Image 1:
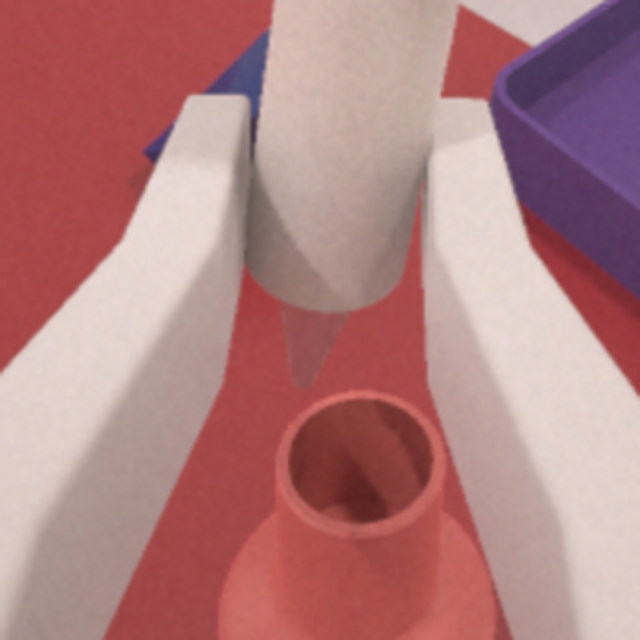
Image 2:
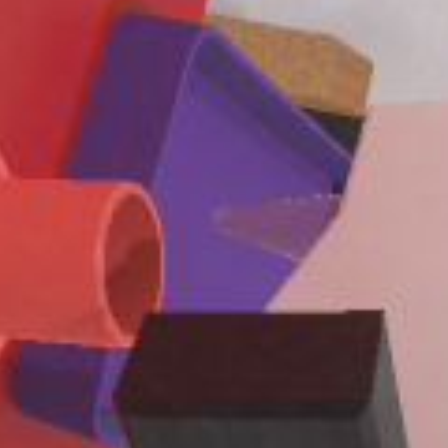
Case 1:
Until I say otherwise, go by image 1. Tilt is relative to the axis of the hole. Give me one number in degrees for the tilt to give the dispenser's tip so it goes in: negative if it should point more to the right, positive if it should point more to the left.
-7.5°
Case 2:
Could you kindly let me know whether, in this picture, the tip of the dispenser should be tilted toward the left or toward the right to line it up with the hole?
The tip should be tilted toward the right.
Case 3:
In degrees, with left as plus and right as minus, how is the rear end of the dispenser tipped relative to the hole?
-7.5°
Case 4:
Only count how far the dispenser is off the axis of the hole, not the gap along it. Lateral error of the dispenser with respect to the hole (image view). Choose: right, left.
Left
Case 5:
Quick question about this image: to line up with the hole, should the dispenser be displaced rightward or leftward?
It should be displaced rightward.
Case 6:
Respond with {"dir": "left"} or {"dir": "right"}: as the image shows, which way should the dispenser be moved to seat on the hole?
{"dir": "right"}
